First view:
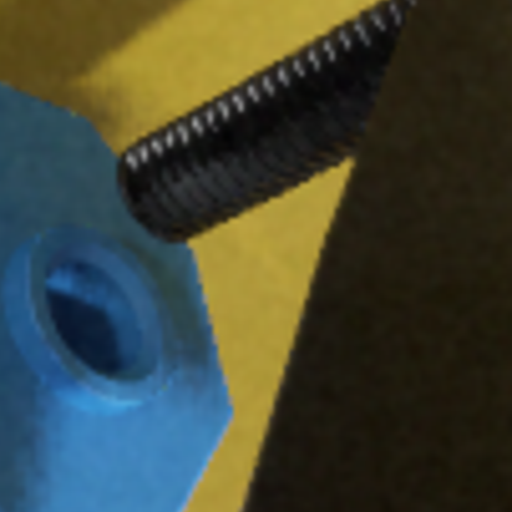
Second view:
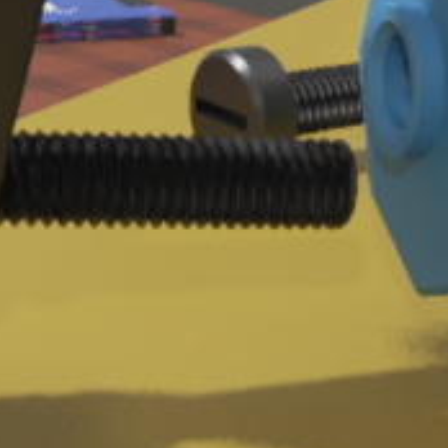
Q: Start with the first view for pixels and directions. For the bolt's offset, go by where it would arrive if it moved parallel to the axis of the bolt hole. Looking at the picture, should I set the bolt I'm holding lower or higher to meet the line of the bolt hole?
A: lower
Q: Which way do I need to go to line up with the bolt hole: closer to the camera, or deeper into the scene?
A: Closer to the camera.
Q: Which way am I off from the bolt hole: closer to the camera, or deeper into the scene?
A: Deeper into the scene.
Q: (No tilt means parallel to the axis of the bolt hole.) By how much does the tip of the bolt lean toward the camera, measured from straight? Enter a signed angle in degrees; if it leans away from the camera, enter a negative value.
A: -4°
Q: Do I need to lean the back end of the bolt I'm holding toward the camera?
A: No.
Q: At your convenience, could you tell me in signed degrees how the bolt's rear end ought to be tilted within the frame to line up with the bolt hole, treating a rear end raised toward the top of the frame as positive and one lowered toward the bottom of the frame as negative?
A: +2°
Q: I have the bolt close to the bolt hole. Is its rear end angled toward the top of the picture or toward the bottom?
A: Bottom
